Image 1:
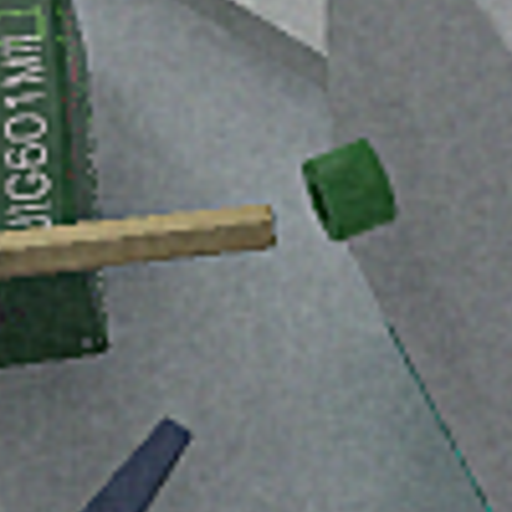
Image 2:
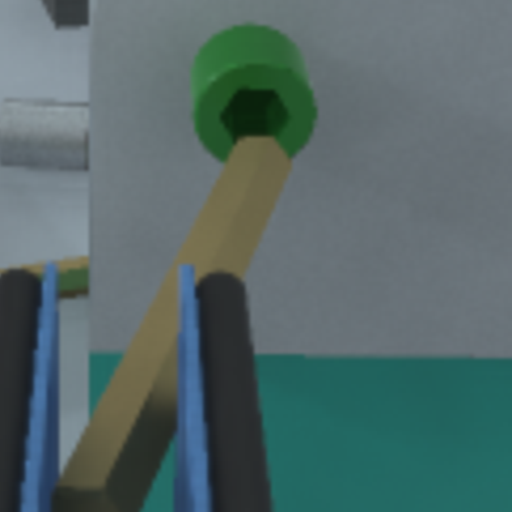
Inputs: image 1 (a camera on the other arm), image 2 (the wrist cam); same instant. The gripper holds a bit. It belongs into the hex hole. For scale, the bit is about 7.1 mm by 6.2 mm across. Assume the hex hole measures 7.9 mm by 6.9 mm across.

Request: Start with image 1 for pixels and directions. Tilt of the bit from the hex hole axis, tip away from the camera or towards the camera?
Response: Towards
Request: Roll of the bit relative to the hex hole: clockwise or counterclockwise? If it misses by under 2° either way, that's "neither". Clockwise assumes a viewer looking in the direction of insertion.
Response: Counterclockwise
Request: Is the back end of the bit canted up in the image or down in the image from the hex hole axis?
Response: Up
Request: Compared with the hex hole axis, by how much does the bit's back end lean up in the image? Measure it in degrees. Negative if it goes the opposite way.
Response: 15
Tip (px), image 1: (273, 225)
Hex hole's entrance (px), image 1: (319, 202)
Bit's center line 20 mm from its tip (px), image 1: (140, 240)
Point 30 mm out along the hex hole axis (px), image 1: (133, 276)
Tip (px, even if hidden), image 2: (261, 162)
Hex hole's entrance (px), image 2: (255, 117)
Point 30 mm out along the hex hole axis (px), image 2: (280, 273)
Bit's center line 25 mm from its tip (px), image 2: (199, 289)
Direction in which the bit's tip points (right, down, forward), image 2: [0.30, -0.29, 0.91]
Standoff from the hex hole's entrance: 7.7 mm
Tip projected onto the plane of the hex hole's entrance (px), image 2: (255, 127)
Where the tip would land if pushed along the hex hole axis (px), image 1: (320, 207)
